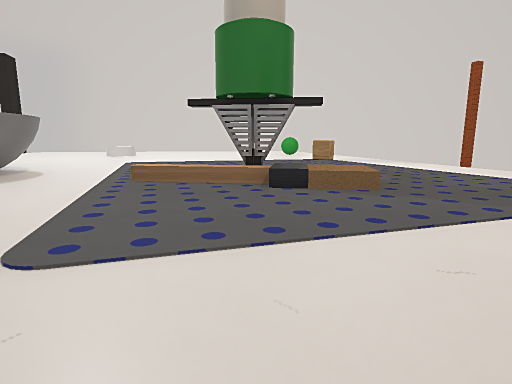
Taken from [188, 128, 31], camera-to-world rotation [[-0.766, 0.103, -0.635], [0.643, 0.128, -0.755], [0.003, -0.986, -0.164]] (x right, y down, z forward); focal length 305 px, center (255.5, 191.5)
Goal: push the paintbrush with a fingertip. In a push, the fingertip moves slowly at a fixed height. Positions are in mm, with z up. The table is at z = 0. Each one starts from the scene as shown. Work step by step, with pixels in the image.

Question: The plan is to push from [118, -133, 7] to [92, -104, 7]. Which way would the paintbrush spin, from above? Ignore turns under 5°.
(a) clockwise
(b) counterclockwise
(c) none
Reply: Center of mass: [273, 174]
Path: [114, 171] to [160, 172]
Looking along the push, its line passes 1 mm right of the center of mass.
That leaves almost no lever to turn it.
Answer: c

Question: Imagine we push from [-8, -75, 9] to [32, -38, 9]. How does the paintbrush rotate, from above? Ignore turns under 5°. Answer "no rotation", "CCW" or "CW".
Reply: Center of mass: [273, 174]
Path: [277, 165] to [272, 171]
Looking along the push, its line passes 1 mm right of the center of mass.
That leaves almost no lever to turn it.
Answer: no rotation
